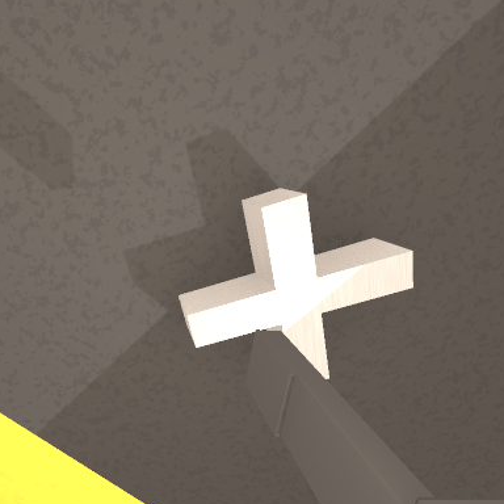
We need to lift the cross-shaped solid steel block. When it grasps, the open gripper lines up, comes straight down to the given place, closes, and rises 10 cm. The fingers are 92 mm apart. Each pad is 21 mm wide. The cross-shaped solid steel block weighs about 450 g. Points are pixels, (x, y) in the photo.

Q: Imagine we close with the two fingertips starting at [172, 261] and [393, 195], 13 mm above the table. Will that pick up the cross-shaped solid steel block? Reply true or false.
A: true
